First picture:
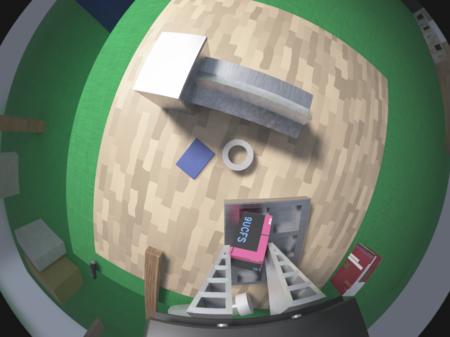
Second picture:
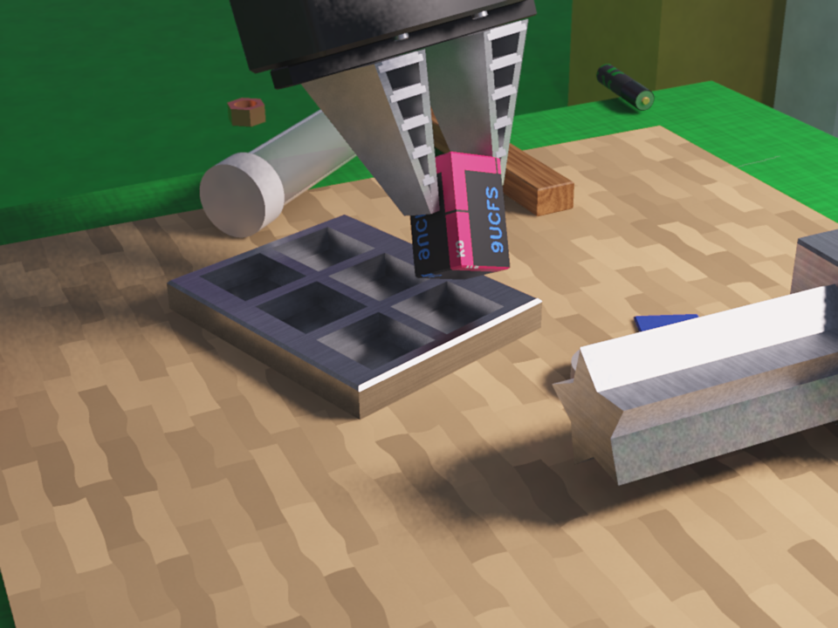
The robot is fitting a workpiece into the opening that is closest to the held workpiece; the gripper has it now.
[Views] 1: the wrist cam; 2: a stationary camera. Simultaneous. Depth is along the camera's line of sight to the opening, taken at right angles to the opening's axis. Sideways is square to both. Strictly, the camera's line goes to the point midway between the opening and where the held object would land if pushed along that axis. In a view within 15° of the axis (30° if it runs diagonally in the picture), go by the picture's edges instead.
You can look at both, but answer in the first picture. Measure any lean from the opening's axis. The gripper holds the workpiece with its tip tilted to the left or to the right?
The tip is tilted to the right.
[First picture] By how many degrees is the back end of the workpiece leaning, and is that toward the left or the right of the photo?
29°, toward the left.
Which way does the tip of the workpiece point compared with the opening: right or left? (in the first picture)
Right
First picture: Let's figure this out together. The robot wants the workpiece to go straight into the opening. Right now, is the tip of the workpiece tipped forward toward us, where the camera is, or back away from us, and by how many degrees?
Forward toward us, 20 degrees.
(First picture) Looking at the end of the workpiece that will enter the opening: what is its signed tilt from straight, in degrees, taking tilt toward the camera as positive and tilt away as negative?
20°
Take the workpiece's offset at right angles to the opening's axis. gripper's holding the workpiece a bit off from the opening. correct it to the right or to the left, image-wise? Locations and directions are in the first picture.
to the left
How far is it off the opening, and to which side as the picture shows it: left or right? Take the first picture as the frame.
2 mm to the right
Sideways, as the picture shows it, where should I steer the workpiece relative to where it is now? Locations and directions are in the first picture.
Further left
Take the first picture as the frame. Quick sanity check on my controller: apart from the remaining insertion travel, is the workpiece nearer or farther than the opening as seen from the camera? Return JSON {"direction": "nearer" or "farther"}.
{"direction": "nearer"}
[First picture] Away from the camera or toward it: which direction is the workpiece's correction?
Away from the camera.
